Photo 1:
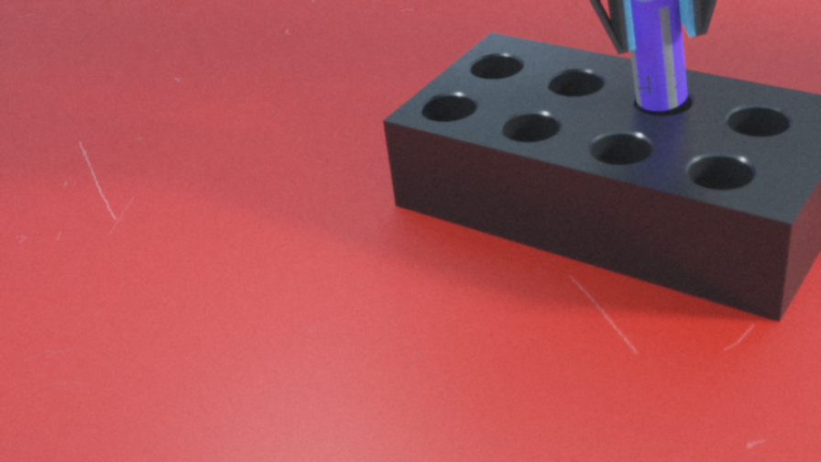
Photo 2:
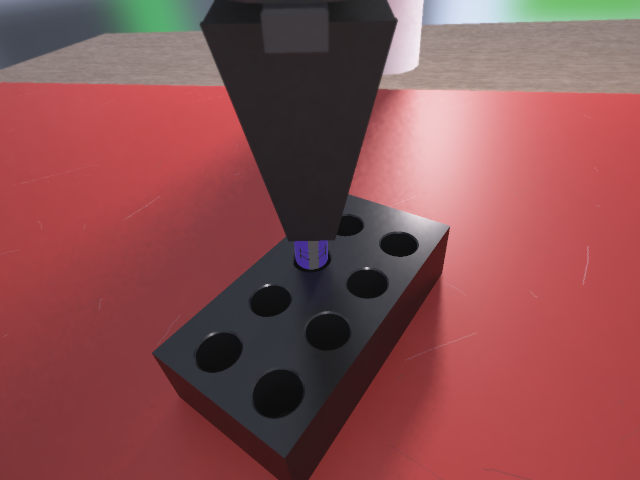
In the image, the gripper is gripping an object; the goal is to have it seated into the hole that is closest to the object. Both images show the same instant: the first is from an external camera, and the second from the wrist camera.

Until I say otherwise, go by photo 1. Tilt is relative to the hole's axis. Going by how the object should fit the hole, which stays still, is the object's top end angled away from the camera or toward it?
The top end is angled 6 degrees toward the camera.
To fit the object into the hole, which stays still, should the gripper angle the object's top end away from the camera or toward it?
Angle the top end 6 degrees away from the camera.
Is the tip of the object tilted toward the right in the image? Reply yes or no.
yes
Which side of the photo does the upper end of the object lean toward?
The left.
